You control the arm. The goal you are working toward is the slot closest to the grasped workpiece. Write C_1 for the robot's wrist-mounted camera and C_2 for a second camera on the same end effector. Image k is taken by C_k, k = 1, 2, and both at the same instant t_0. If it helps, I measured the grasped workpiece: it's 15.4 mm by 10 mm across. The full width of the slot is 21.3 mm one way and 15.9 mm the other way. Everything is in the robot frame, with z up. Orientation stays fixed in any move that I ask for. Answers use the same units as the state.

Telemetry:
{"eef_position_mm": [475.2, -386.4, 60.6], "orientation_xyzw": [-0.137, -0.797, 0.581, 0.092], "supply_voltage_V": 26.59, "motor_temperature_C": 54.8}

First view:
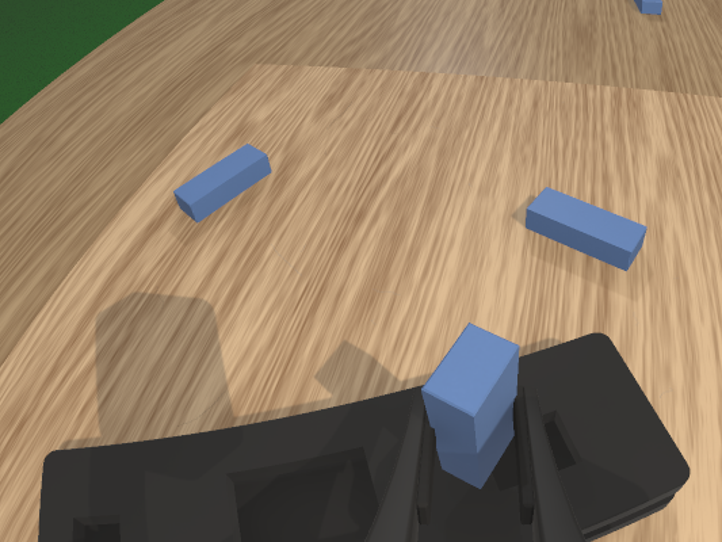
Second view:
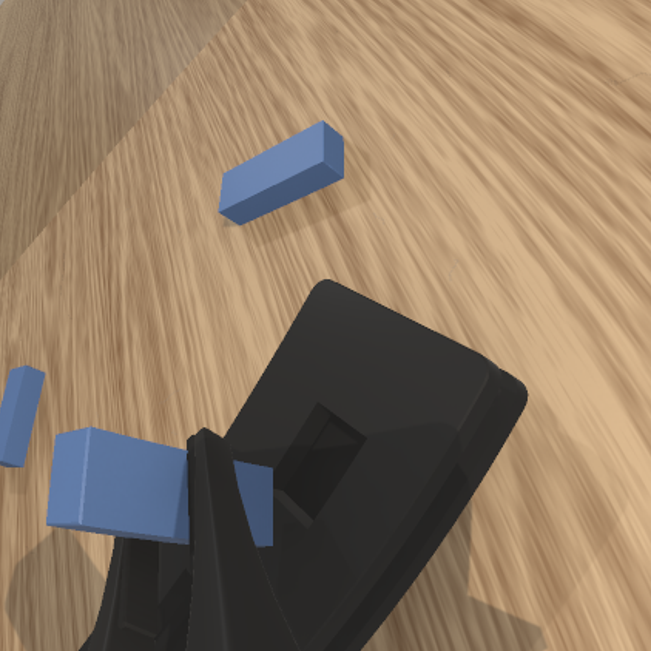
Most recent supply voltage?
26.59 V
